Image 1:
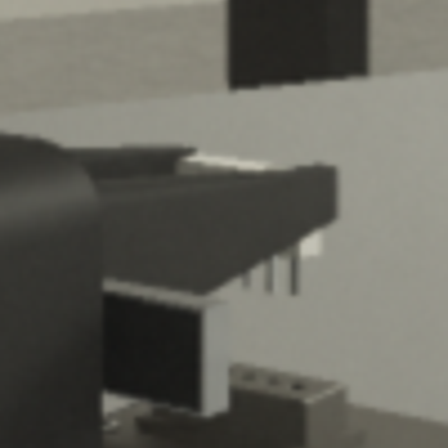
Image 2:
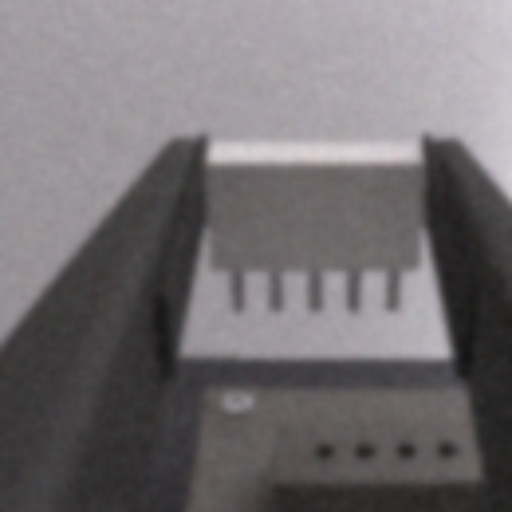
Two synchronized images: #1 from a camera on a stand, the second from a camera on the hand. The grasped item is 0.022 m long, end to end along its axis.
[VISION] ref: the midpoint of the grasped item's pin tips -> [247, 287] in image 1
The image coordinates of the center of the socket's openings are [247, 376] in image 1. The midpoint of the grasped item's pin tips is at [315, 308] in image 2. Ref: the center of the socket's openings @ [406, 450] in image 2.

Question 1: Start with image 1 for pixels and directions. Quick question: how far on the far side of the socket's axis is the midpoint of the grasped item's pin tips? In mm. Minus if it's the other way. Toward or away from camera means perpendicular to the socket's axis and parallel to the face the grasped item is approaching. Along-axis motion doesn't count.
20
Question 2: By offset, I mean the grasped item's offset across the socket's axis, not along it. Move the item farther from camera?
No
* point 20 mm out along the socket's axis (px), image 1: [244, 262]
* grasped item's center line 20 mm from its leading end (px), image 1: [248, 176]
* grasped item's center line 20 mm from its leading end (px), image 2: [315, 169]
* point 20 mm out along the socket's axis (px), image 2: [414, 319]
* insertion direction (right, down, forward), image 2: [0.00, 0.90, 0.43]
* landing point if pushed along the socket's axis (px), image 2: [315, 371]
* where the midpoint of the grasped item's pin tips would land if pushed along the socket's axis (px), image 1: [248, 343]
